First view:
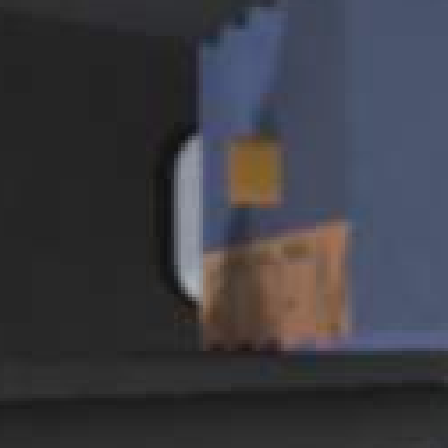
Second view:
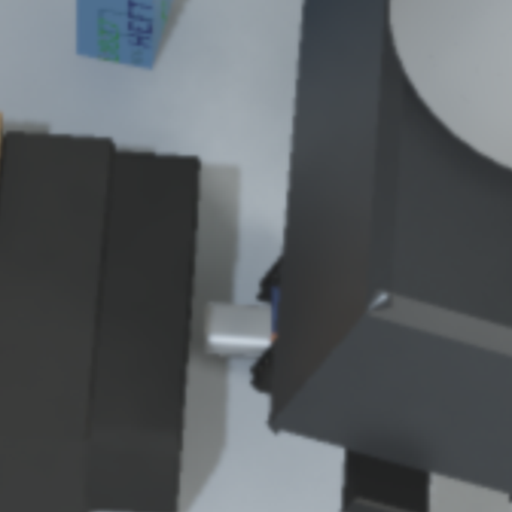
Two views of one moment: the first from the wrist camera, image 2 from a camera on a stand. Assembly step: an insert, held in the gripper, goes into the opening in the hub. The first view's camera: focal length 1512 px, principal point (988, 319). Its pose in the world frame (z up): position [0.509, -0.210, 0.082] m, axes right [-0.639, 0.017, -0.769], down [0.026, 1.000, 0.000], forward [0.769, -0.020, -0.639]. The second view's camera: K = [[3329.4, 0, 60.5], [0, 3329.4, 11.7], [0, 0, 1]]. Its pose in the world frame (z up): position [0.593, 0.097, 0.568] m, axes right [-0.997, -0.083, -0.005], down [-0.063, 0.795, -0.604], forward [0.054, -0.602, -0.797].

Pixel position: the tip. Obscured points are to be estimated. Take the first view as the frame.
(228, 220)
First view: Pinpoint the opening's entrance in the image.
(222, 214)
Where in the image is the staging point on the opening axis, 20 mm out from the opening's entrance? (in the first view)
(335, 178)
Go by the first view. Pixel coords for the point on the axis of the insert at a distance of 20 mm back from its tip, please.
(345, 185)
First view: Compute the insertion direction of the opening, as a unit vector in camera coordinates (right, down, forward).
[-0.64, 0.03, 0.77]
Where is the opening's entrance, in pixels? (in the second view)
(190, 324)
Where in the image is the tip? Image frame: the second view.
(205, 327)
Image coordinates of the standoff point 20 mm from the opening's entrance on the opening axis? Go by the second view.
(302, 332)
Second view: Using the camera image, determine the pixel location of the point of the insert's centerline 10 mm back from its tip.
(261, 331)
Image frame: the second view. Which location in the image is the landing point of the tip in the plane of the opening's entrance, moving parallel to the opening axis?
(190, 326)
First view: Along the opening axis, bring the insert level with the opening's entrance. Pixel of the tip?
(215, 224)
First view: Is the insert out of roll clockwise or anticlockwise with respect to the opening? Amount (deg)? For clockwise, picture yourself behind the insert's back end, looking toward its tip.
0.0°
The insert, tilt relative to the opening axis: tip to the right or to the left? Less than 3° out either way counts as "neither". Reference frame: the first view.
neither
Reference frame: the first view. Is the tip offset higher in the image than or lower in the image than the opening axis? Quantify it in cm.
lower, 0.06 cm
